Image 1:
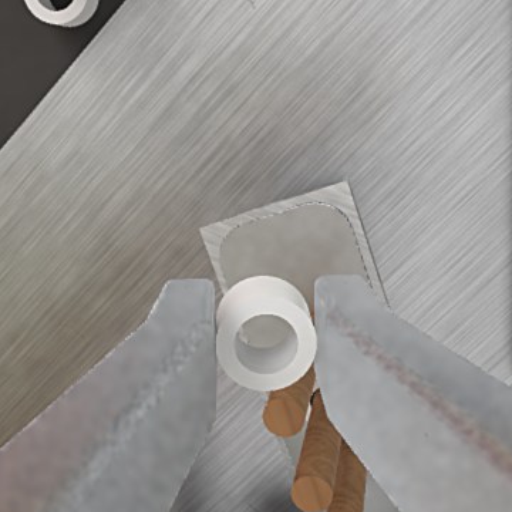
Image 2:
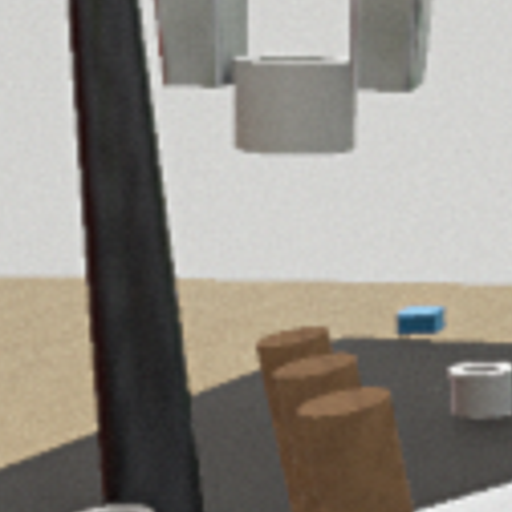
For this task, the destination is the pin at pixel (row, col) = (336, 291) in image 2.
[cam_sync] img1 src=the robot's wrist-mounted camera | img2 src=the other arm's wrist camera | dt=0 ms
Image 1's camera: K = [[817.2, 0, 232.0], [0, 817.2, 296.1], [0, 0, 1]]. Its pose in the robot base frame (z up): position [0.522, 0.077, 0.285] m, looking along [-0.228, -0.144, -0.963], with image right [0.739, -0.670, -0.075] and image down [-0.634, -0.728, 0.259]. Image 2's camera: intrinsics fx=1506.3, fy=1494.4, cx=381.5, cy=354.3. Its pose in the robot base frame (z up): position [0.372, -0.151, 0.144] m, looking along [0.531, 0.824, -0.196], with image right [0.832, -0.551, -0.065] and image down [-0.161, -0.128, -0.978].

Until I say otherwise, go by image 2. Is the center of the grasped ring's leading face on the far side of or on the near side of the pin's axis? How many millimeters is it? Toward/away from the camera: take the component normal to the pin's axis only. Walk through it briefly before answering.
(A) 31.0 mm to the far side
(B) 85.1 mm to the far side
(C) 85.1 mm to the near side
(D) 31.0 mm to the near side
Image 2: leading end at (294, 148), pin at (291, 336)
Image 1: leading end at (262, 320), pin at (283, 418)
Let g be the gap along the axis, d the offset away from image 2's camera, and s the offset to the right in image 2
s ≈ 5.8 mm
In image 2 it looks 27.7 mm out along the axis: 0.98 g + 0.19 d = 27.7
In image 1 it looks -16.9 mm out along the axis: 0.45 g - 0.79 d - 0.42 s = -16.9
Solving: g = 22.3 mm, d = 31.0 mm
=> A

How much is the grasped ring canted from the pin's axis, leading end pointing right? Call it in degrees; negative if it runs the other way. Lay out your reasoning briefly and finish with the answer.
Leading end at (294, 148)
10 mm back along its center line: (294, 81)
If it were straight, that would be at (281, 82)
The difference has a component of 13.3 px right
At about 6.74 px/mm, that's 13.3 / 6.74 = 2.0 mm
Its rear end leans asin(2.0 / 10) = 12° that way, so its leading end points left
=> -12

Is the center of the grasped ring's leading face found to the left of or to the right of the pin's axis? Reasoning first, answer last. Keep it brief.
Leading end at (294, 148), pin at (291, 336)
Gap along the axis ≈ 22.1 mm
Pushed straight on, it lands at (324, 289)
Its miss has a component of 40.9 px right
Scale that way ≈ 7.0 px/mm
Offset = 40.9 / 7.0 = 5.8 mm
=> right

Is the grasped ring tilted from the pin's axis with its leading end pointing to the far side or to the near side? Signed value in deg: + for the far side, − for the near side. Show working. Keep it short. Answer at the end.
If it were straight, the grasped ring would be seen about 86° from end-on
It's seen about 83° from end-on
Its rear end leans 86 - 83 = 3° to the near side, so its leading end points to the far side
=> +3

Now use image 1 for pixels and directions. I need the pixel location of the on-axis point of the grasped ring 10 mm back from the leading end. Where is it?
(265, 338)

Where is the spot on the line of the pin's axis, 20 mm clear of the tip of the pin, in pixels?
(270, 459)

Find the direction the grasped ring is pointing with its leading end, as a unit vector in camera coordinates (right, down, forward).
[-0.01, -0.30, 0.95]

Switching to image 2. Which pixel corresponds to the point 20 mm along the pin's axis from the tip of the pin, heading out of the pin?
(260, 189)

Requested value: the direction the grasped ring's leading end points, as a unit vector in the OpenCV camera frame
[-0.01, 0.97, 0.25]

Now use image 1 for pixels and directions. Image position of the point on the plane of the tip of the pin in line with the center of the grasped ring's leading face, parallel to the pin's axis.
(278, 288)
